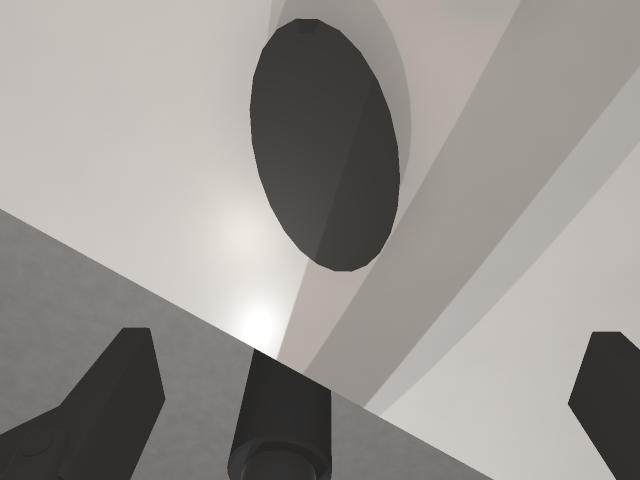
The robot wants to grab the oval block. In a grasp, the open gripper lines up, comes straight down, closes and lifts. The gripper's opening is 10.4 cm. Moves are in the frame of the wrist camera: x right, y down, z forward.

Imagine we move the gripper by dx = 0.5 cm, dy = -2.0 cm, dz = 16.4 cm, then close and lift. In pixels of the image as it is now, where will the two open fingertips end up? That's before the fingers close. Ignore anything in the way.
[264, 257] and [429, 258]

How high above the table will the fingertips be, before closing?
2.3 cm

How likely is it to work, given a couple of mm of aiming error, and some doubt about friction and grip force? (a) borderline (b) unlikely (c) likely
b

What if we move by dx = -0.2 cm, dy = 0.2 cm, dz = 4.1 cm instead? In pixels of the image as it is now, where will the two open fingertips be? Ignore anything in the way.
[197, 335] and [500, 338]

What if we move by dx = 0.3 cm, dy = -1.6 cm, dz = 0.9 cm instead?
[181, 295] and [570, 298]

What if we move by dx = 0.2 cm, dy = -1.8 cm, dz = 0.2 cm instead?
[169, 291] and [582, 294]

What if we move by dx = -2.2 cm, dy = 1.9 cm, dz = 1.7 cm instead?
[105, 414] and [467, 418]

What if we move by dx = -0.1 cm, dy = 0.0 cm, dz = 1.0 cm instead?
[169, 353] and [553, 357]
